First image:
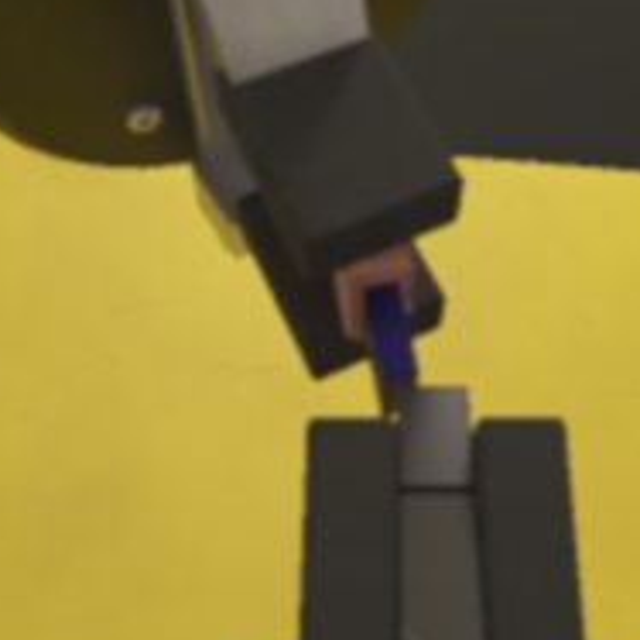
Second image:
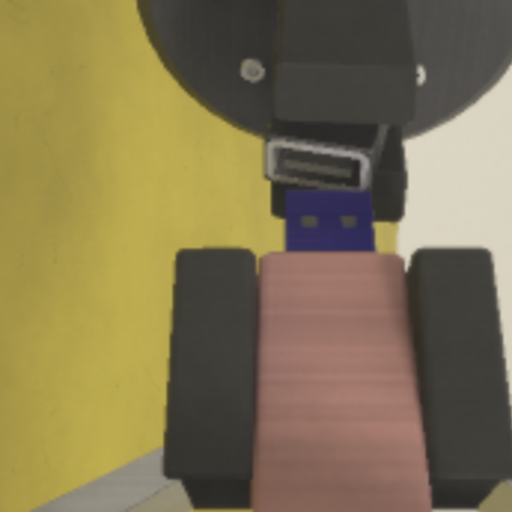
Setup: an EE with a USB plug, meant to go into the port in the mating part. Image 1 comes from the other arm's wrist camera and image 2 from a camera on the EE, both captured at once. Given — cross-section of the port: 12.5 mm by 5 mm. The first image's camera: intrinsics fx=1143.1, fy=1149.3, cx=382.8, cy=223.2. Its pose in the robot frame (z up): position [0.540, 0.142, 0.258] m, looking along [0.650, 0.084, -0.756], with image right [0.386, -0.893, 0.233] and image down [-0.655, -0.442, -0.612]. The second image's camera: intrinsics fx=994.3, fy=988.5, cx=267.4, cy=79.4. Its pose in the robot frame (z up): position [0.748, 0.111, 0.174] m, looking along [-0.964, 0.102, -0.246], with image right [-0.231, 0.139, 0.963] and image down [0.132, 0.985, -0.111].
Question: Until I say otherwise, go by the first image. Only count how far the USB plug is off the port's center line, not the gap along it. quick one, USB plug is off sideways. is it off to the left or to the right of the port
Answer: to the left

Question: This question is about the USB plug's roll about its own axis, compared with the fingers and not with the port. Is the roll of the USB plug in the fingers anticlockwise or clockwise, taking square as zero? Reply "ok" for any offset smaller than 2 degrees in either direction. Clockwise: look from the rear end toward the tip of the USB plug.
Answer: ok

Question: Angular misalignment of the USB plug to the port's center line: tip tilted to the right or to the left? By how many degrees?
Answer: right, 11 degrees

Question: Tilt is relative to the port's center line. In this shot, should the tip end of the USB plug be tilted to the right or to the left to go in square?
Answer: It should be tilted to the left.

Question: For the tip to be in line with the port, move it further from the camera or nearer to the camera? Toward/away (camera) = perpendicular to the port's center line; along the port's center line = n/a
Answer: further

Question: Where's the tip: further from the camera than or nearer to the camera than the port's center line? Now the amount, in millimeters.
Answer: nearer, 2.3 mm

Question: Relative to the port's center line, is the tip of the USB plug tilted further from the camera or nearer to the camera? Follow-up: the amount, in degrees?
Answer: further, 14 degrees

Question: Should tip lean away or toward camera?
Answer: toward
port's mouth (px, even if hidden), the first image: (431, 423)
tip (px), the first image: (400, 396)
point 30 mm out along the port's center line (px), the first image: (424, 236)
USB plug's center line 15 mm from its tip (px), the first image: (374, 284)
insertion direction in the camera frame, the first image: [0.00, 0.72, -0.70]
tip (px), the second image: (327, 199)
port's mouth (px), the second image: (316, 166)
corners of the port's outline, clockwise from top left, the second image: (273, 145), (361, 159), (359, 188), (272, 174)
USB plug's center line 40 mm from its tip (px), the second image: (338, 478)
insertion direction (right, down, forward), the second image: [0.24, -0.50, 0.83]
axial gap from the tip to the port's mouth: 2.3 mm
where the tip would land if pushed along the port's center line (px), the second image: (330, 189)
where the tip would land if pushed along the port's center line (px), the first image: (400, 412)
